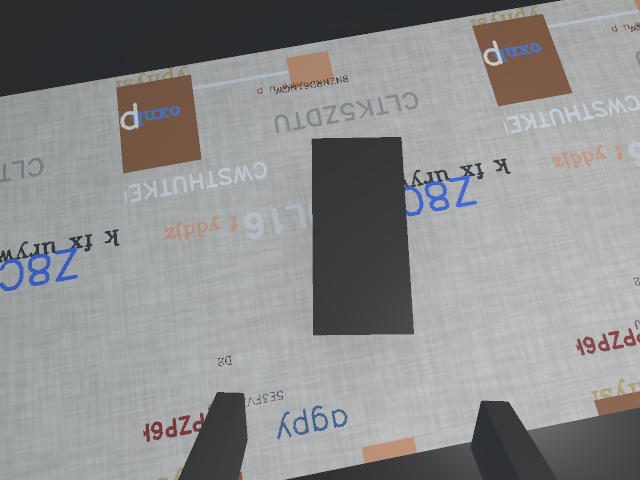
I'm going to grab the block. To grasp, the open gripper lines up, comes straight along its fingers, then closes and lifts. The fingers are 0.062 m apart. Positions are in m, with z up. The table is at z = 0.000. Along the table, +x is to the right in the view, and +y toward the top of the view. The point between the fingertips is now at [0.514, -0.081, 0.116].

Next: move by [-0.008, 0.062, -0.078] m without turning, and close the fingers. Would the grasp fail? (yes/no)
yes
